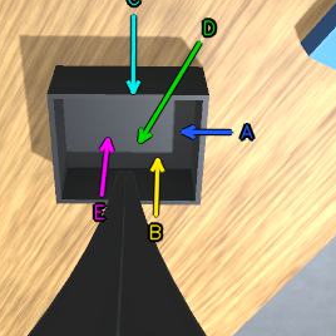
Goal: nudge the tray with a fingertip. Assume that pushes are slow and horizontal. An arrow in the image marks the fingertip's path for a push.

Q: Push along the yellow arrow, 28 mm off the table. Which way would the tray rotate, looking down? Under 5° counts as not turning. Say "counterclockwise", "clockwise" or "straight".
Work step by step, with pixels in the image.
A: The push goes from (155, 214) to (157, 160).
In the image, it goes mostly up.
The center of mass is at (128, 131). Projected to the push's height, it's at (128, 143).
The push's line passes right of the center of mass.
Pushing up, right of the center of mass, turns it counterclockwise.
Answer: counterclockwise
